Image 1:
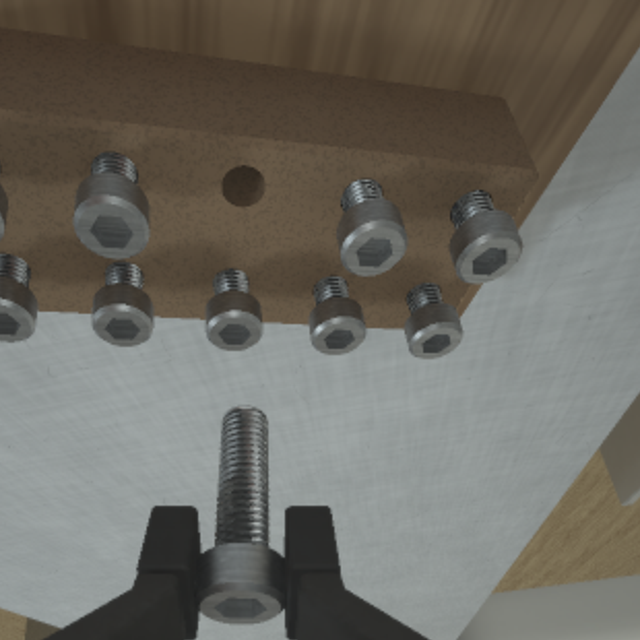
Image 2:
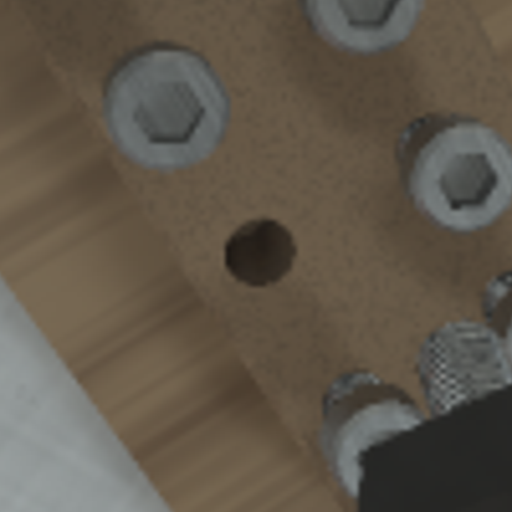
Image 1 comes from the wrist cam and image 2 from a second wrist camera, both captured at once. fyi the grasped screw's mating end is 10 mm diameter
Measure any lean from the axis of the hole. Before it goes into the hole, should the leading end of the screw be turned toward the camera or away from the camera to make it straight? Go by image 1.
toward
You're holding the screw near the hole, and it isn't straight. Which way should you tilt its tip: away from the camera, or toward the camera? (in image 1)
toward
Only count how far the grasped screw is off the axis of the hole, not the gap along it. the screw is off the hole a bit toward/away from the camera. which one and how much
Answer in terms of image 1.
away, 12.7 mm
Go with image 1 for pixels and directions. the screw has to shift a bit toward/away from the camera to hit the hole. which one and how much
toward, 12.7 mm
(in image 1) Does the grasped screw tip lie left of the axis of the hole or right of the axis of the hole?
left
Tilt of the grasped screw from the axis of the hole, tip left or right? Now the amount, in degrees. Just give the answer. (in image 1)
4° right
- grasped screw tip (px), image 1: (245, 420)
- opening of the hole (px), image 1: (243, 187)
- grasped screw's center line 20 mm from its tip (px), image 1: (243, 496)
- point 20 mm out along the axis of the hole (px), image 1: (249, 247)
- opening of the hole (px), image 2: (260, 252)
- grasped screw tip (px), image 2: (459, 357)
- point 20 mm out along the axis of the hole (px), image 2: (285, 298)
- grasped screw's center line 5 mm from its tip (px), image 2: (468, 382)
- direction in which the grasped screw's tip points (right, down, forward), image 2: [-0.22, -0.41, 0.88]
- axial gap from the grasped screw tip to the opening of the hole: 56.3 mm
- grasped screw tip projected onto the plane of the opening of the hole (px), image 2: (344, 214)
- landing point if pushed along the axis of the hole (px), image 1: (230, 235)
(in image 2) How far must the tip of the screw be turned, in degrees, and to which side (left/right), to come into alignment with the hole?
6 degrees, left
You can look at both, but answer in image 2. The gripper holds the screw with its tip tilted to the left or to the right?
The tip is tilted to the right.
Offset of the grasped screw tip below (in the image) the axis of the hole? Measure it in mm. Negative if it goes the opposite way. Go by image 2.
-4.5
